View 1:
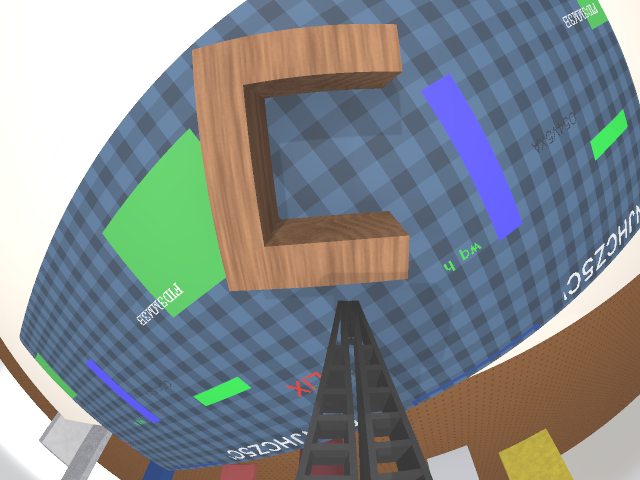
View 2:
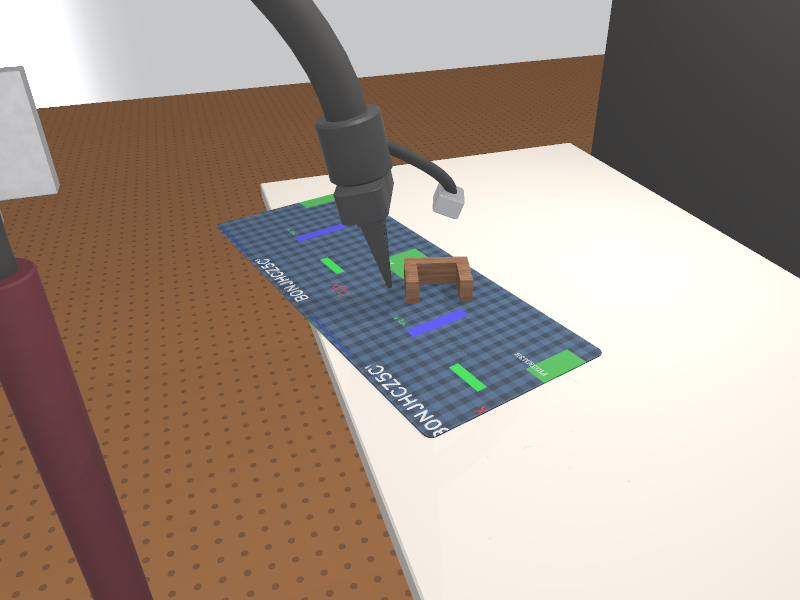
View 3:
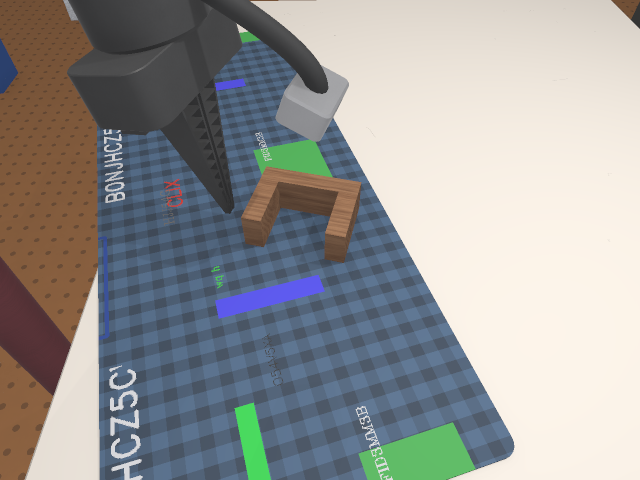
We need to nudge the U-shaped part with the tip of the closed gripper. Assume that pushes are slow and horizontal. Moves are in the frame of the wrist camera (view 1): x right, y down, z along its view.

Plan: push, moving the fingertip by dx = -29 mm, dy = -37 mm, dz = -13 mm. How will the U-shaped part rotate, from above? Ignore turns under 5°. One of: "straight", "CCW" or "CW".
CW

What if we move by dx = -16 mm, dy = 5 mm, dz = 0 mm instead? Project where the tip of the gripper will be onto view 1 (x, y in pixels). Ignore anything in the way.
(310, 317)
